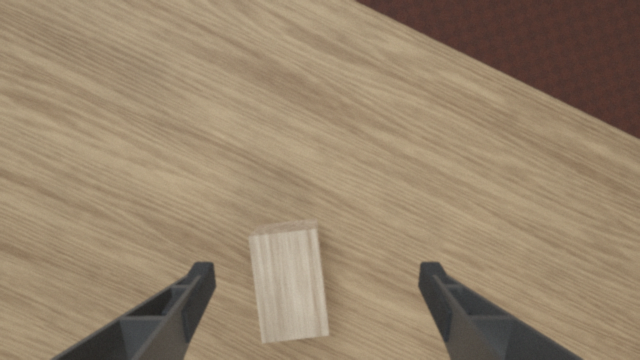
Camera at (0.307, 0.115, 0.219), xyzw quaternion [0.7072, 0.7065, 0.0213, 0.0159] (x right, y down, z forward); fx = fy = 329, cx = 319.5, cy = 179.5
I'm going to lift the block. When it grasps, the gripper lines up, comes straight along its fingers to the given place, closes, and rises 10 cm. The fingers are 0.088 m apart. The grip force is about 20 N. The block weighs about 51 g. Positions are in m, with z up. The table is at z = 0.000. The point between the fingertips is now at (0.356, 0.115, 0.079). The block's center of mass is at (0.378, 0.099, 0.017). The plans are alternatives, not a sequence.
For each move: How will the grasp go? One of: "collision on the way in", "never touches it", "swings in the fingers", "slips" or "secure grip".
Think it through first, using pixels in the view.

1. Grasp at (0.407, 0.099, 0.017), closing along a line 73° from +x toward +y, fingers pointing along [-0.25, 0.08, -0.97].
Open fingertips: (224, 302) and (358, 342)
Their height above the table: 0.017 m
Way in: clear.
The fingers overlap it by 0.019 m from their tips.
They meet a corner or a slope.
That's too steep for friction to hold.
Answer: slips

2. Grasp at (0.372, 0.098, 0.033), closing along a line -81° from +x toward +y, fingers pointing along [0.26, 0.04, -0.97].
Open fingertips: (212, 286) and (363, 262)
Their height above the table: 0.033 m
Way in: clear.
The fingers overlap it by 0.004 m from their tips.
Width at the pads: 0.038 m
Once gripped, the pads press on it head-on.
Weight: about 51 g
Center of mass: (291, 276)
The pads can hold that.
Answer: secure grip

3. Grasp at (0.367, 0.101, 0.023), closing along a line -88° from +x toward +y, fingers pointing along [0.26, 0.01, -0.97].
Open fingertips: (220, 264) and (366, 258)
Their height above the table: 0.023 m
Way in: clear.
The fingers overlap it by 0.013 m from their tips.
Width at the pads: 0.038 m
Once gripped, the pads press on it head-on.
Weight: about 51 g
Center of mass: (291, 276)
The pads can hold that.
Answer: secure grip
